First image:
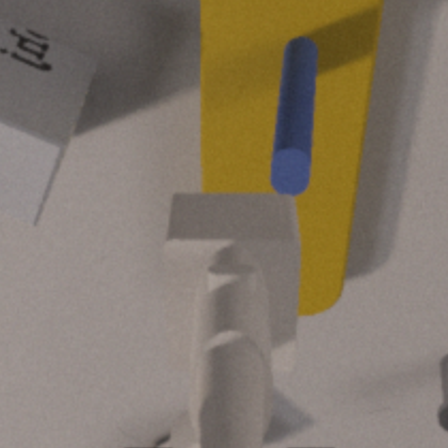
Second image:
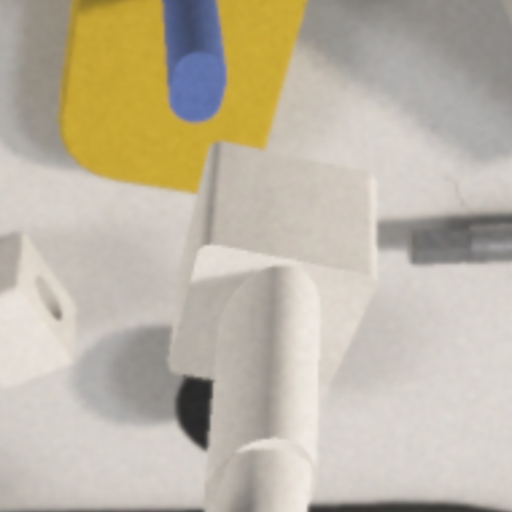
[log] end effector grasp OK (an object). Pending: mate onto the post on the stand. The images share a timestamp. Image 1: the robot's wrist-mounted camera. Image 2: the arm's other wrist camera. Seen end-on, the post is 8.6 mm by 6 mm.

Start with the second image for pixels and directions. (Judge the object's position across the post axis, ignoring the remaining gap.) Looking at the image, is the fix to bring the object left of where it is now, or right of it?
The fix is to bring it left.
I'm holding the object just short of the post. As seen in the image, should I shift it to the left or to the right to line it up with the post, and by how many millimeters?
To the left, 6 mm
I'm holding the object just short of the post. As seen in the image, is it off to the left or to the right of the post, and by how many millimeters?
To the right, 6 mm
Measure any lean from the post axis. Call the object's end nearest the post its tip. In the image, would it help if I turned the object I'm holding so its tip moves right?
No
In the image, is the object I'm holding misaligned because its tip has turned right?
Yes
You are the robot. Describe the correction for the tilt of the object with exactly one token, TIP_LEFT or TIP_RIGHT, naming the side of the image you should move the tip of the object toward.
TIP_LEFT
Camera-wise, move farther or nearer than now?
Nearer
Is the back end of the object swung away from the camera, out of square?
Yes
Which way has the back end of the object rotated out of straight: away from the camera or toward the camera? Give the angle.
Away from the camera, 9°
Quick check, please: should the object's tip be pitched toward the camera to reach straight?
No
